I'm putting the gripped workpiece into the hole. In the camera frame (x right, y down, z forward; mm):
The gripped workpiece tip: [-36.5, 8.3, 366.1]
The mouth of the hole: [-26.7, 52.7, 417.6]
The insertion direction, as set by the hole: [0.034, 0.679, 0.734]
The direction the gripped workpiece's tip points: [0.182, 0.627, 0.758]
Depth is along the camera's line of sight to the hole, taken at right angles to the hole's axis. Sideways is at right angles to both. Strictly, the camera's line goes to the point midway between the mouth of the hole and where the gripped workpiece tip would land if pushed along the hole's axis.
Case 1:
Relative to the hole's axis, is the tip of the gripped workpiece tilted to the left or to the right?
Right
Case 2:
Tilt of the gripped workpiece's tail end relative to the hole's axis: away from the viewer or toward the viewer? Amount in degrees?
Toward, 2°
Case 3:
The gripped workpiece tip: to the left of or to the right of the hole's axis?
Left
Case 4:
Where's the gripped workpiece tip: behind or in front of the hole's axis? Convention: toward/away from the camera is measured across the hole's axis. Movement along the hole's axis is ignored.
In front
